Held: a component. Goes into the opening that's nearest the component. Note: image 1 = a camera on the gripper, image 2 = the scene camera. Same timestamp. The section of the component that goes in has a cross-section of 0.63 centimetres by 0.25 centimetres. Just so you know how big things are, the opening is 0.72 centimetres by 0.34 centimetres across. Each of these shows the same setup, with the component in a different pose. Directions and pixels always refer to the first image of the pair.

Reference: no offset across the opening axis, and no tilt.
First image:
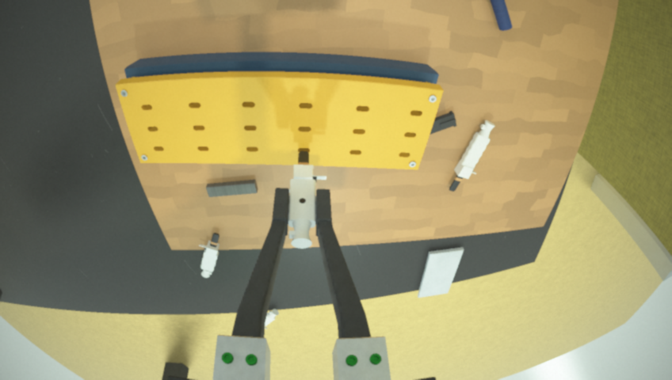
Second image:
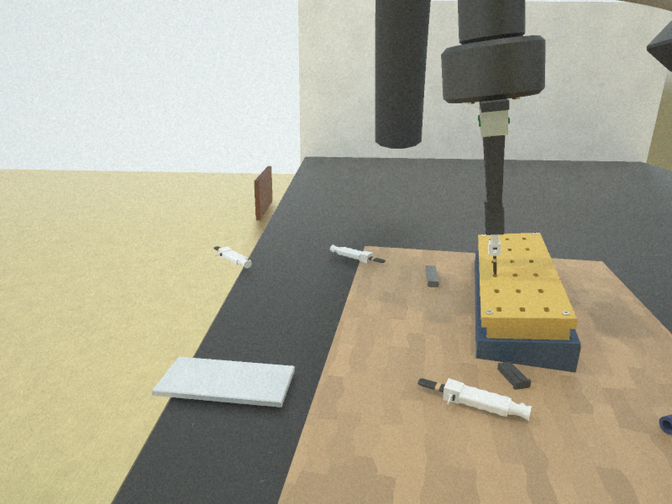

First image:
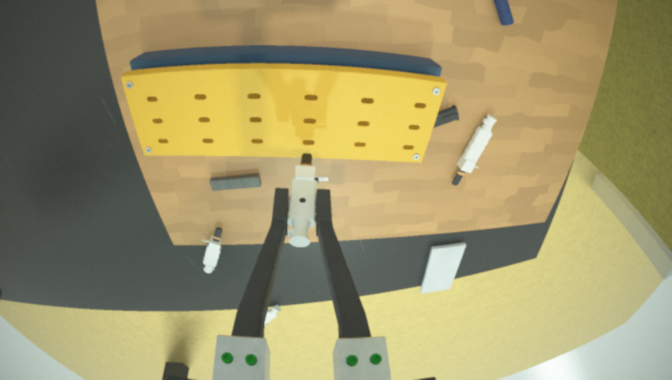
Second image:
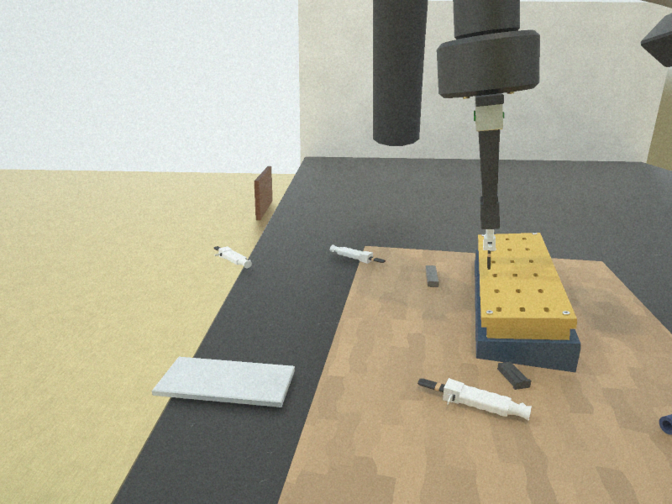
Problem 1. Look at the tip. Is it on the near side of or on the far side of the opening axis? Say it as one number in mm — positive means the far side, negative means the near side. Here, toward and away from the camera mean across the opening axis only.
4.5

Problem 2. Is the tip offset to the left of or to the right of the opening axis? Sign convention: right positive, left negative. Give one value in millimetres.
-0.8

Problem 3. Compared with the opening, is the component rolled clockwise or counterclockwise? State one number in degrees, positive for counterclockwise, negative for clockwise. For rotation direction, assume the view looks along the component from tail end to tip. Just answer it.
0.4

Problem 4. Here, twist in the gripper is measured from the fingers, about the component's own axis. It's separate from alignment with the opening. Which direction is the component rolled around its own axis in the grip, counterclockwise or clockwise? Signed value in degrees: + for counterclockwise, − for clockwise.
0.4

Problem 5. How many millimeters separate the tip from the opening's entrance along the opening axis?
5.4 mm

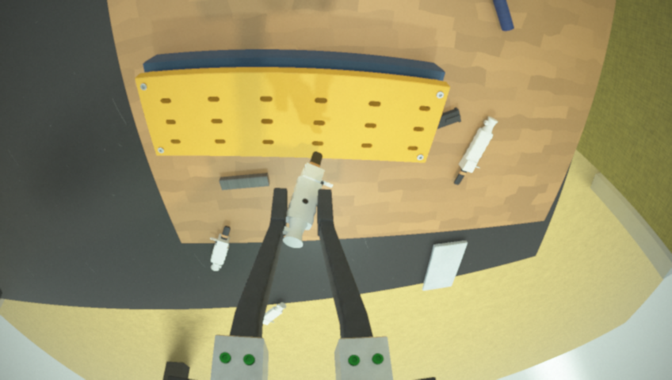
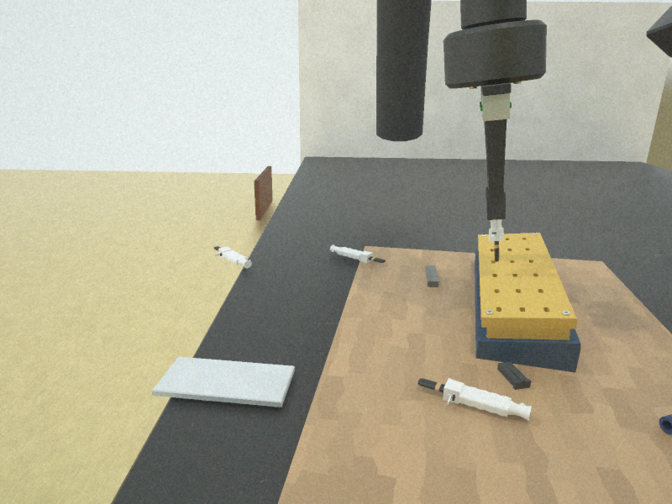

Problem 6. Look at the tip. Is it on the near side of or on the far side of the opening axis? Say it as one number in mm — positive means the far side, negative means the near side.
-1.7

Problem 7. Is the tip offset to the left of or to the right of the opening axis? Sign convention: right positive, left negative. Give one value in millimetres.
0.1

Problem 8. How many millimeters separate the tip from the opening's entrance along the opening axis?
11.8 mm

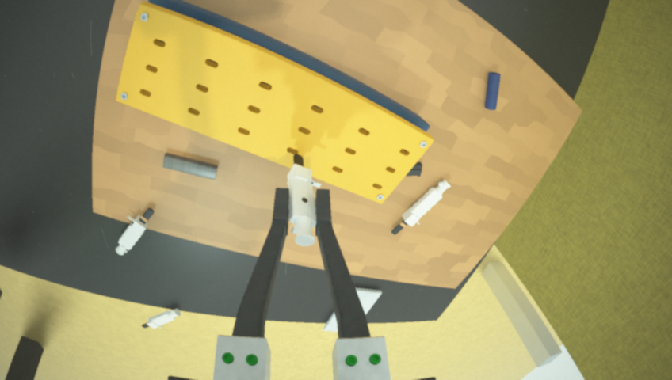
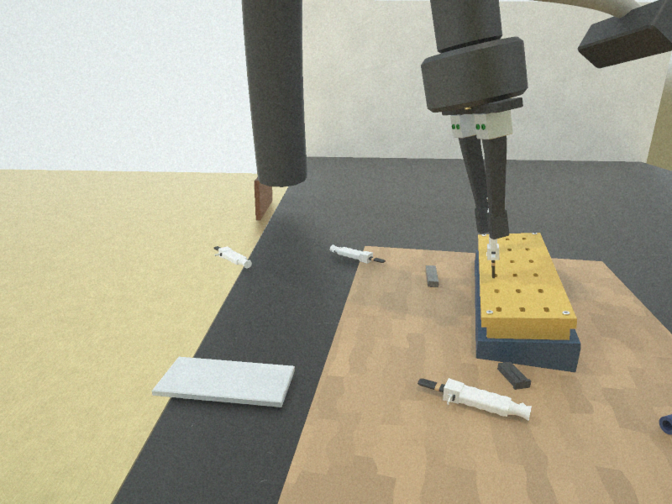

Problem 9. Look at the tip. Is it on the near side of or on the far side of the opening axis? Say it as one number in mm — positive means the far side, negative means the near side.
3.1

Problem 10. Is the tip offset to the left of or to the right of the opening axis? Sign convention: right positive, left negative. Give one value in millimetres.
3.3

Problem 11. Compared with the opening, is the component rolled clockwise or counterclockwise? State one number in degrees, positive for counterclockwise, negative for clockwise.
-0.2

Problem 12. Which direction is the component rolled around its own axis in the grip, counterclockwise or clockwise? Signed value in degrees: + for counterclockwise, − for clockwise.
-25.7

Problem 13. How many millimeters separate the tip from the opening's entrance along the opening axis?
0.2 mm

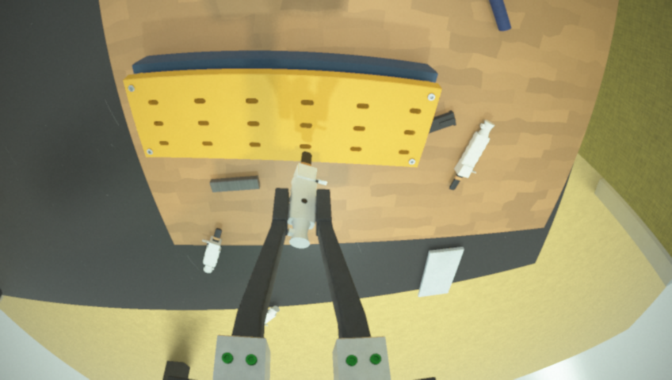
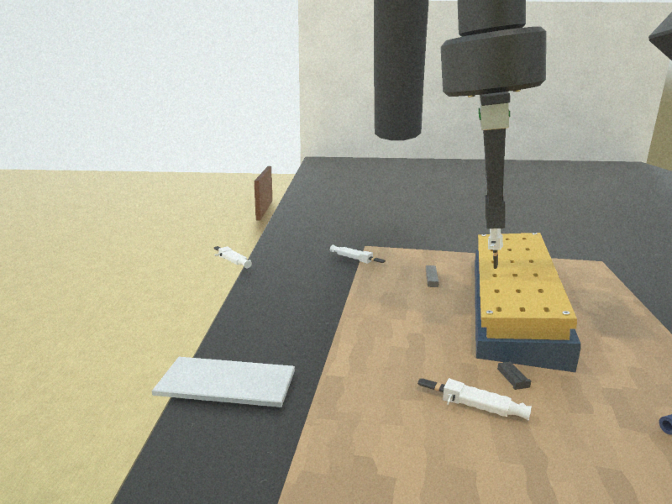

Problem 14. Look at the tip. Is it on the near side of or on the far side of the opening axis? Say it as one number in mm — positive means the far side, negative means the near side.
-0.5

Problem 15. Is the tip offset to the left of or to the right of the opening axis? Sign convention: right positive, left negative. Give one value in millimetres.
1.2

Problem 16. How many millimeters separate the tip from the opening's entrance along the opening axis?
6.8 mm
